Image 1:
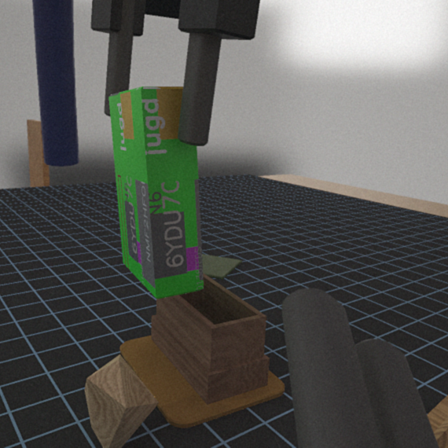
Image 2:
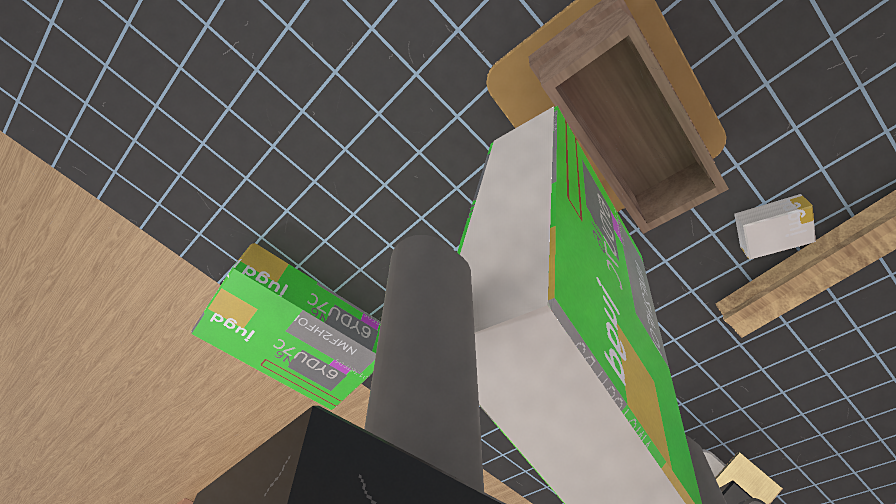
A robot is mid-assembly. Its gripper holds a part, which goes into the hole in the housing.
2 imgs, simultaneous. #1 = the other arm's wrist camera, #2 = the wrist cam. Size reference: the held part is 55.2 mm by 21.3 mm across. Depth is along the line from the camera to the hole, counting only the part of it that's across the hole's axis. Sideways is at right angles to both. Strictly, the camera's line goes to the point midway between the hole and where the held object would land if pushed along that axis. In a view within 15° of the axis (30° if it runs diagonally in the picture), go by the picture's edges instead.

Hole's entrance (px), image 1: (207, 296)
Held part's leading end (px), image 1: (160, 276)
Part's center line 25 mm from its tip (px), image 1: (156, 225)
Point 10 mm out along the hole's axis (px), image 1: (207, 278)
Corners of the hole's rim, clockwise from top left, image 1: (163, 281), (201, 275), (258, 314), (214, 324)
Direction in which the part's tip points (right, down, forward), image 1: [0.03, 0.97, 0.22]
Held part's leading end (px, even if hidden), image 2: (568, 200)
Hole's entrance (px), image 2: (638, 139)
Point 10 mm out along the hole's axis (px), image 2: (646, 152)
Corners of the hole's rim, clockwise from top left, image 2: (554, 87), (628, 35), (716, 187), (647, 223)
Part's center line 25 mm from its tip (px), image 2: (570, 244)
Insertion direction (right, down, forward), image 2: [0.11, -0.56, 0.82]
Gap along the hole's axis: 14.2 mm
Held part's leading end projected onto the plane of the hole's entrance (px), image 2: (564, 179)
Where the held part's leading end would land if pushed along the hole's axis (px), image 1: (159, 304)
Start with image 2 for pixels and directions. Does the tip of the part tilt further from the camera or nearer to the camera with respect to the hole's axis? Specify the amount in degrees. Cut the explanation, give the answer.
2 deg further
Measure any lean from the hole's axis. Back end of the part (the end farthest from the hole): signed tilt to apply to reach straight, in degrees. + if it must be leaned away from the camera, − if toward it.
2°
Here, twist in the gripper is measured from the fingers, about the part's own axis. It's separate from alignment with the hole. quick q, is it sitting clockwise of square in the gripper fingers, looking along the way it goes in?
yes
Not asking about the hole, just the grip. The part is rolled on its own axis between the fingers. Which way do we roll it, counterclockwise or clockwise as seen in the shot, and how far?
Counterclockwise, 10°
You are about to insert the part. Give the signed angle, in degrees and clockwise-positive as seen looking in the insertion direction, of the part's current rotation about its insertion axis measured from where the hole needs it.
+4°
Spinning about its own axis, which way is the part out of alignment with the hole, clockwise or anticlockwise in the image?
It's out clockwise.
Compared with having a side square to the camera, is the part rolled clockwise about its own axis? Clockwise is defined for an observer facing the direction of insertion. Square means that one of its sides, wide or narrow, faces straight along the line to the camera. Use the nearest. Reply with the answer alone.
No
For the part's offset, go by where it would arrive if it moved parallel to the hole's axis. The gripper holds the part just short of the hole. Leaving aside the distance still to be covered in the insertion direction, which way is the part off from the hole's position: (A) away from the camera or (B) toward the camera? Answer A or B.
A
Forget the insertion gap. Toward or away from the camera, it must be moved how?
Toward the camera
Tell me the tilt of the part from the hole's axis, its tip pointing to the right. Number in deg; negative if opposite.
4
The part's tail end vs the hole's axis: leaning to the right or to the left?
Left
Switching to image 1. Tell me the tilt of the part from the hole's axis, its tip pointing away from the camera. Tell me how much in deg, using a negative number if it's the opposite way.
-1
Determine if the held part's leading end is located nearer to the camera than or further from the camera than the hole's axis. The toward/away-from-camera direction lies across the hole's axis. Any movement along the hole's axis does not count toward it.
Nearer
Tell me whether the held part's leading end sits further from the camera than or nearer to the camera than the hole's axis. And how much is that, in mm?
9.5 mm nearer
